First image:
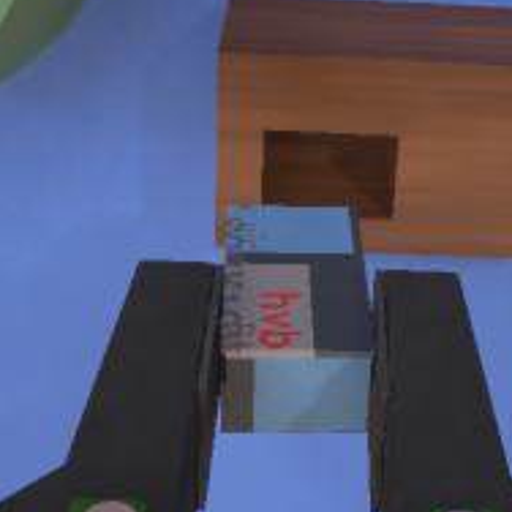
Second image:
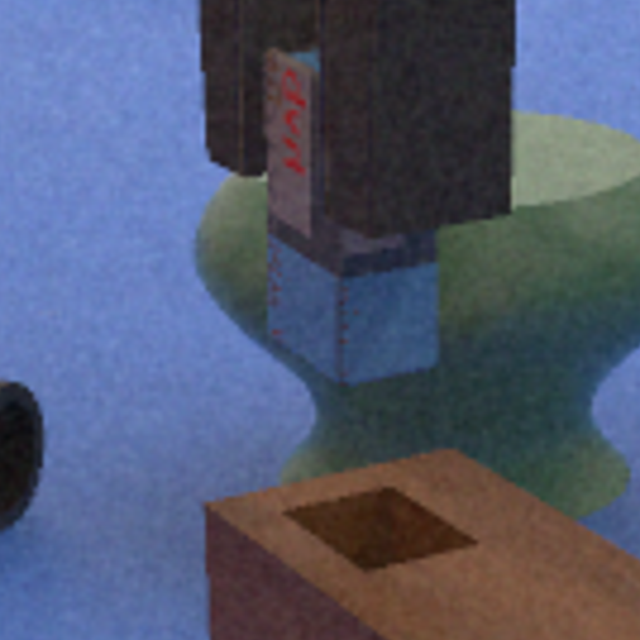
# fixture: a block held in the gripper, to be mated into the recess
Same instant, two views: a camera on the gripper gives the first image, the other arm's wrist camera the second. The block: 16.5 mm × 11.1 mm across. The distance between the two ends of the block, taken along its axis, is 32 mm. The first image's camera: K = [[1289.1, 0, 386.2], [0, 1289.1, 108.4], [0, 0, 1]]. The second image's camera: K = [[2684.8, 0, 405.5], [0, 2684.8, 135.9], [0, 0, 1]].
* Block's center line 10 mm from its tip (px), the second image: (350, 262)
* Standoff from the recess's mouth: 17.8 mm
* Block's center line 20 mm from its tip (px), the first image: (294, 331)

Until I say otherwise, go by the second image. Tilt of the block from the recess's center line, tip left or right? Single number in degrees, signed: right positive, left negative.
-1
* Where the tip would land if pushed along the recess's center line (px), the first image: (294, 175)
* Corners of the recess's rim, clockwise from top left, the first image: (263, 129), (399, 135), (392, 220), (260, 214)

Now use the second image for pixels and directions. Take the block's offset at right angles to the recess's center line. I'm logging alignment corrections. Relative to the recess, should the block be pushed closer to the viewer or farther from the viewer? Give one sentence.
It should be pushed closer to the viewer.
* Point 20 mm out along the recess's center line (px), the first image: (328, 249)
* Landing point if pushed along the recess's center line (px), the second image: (354, 513)
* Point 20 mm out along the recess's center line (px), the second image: (375, 345)

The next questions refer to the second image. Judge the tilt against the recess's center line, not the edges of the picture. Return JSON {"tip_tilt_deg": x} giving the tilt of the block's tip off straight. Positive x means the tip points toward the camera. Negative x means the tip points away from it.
{"tip_tilt_deg": -3}
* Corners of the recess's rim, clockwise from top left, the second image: (279, 511), (391, 486), (482, 544), (365, 572)
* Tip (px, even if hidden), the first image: (290, 241)
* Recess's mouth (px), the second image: (379, 527)
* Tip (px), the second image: (350, 353)
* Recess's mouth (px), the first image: (329, 175)
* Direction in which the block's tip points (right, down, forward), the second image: [-0.01, 0.96, 0.29]
